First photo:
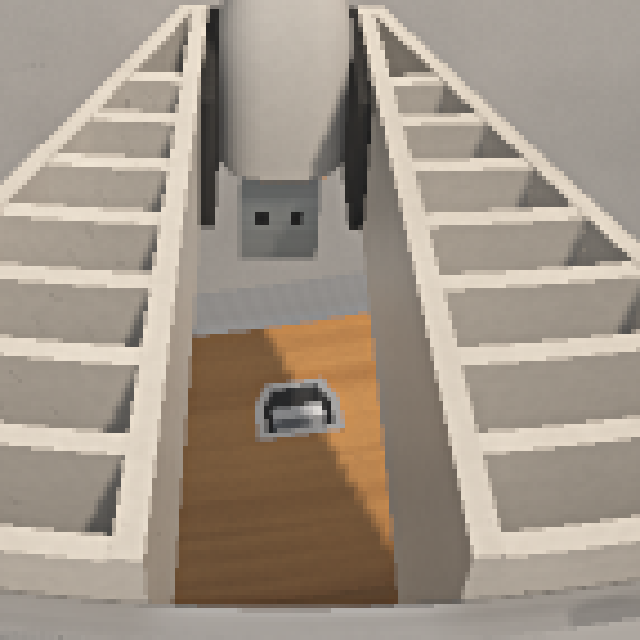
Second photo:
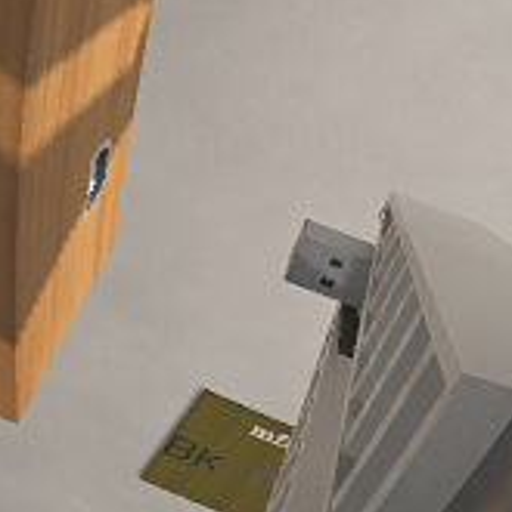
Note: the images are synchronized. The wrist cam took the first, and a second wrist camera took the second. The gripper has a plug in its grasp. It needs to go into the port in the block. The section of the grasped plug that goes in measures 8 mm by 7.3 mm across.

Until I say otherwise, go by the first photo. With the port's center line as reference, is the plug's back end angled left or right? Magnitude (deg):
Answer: right, 7°

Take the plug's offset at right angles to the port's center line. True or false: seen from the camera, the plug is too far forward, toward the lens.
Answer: True

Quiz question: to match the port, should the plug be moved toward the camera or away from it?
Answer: Away from it

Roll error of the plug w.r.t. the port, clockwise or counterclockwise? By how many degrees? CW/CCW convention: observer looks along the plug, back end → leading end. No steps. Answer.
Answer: clockwise, 5°

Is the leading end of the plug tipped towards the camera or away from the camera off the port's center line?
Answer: away
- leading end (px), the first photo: [277, 239]
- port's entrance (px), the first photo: [297, 407]
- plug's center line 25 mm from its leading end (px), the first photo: [284, 39]
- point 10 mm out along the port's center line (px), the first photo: [290, 352]
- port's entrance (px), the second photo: [98, 175]
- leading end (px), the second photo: [296, 245]
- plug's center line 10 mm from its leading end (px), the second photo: [361, 270]
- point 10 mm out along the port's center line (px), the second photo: [161, 194]
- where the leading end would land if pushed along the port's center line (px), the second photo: [89, 186]
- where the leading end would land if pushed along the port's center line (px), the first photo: [299, 427]
